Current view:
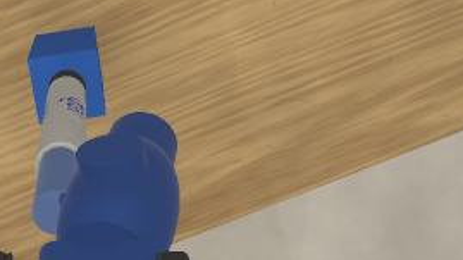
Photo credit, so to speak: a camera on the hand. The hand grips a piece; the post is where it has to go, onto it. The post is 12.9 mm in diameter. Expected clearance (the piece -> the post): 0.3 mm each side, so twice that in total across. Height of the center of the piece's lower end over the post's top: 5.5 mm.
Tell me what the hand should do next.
Tilt the piece's rear end 13 degrees to the right and 7 degrees nearer to the camera, pivoting on its leading end. Move the piece 23 mm to the left and 20 mm further from the camera. Then slide it straight on.
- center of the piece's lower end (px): x=142, y=143
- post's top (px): x=56, y=212
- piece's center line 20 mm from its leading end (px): x=129, y=183
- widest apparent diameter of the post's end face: 49 px
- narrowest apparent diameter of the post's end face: 45 px
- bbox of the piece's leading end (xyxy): [107, 111, 177, 174]
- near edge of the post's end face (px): x=54, y=190
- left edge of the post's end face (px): x=31, y=213
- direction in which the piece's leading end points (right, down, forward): [0.21, -0.45, 0.87]
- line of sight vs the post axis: 25 degrees
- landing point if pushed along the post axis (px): x=140, y=136
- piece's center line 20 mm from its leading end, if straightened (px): x=149, y=173
